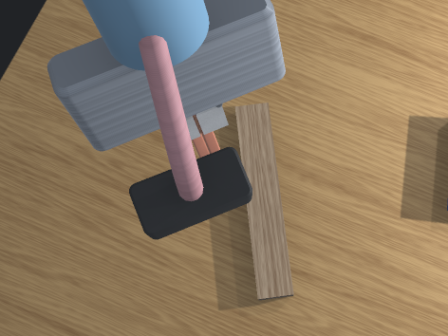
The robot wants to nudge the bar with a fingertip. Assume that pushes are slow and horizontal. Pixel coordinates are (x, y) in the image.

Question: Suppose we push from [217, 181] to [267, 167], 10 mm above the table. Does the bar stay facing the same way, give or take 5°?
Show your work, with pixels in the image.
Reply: In the image, it goes mostly right.
The center of mass is at [263, 199].
The push's line passes above the center of mass.
Pushing right, above the center of mass, turns it clockwise.
Answer: No
